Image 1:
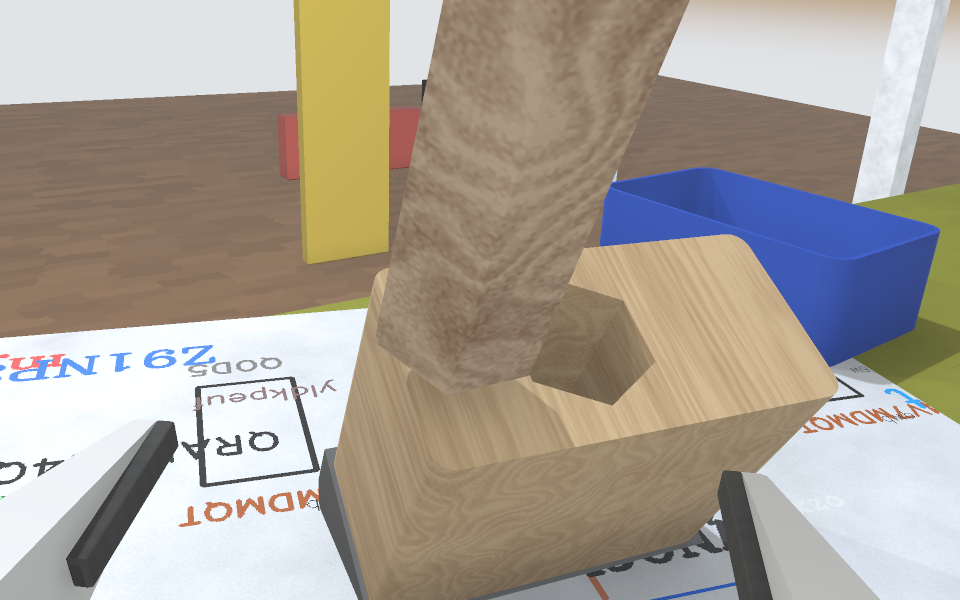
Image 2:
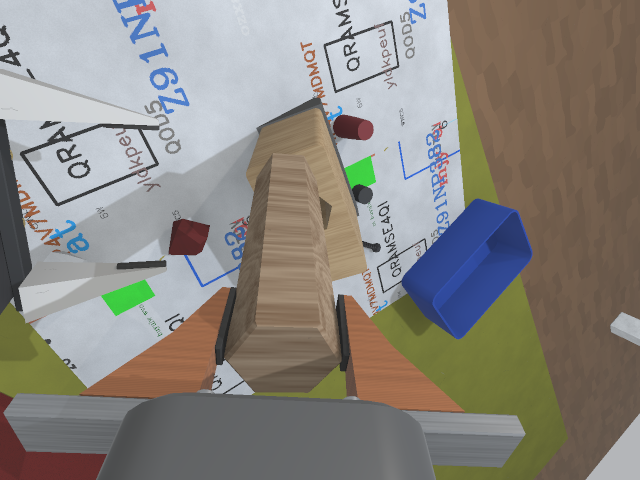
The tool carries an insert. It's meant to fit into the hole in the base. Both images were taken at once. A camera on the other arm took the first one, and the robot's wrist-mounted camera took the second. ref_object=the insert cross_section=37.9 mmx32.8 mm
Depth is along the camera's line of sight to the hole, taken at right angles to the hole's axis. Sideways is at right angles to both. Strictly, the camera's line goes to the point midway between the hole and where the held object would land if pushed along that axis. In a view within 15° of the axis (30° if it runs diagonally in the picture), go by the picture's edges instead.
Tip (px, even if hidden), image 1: (456, 328)
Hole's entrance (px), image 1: (580, 338)
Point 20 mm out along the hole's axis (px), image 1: (609, 285)
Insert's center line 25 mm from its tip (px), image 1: (481, 246)
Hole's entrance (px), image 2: (306, 214)
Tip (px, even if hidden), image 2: (287, 178)
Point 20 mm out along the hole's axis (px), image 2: (306, 229)
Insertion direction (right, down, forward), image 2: [-0.02, -0.55, 0.83]
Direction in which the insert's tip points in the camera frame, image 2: [-0.07, -0.53, 0.84]
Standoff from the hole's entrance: 11.0 mm
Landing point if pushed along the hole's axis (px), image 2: (287, 171)
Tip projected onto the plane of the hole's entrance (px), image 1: (445, 358)
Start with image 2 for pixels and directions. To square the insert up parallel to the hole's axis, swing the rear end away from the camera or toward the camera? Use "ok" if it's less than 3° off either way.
ok
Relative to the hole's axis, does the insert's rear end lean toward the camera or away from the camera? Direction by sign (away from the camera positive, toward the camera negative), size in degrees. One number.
-1
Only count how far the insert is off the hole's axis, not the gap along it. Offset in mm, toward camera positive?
31.3 mm
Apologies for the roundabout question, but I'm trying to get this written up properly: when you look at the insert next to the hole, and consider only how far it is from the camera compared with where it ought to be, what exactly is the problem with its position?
It's too close to the camera
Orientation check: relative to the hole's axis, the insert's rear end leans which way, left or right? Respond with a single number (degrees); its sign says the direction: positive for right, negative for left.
3
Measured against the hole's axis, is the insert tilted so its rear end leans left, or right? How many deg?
3° right
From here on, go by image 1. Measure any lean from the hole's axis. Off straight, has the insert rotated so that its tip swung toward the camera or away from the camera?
Toward the camera
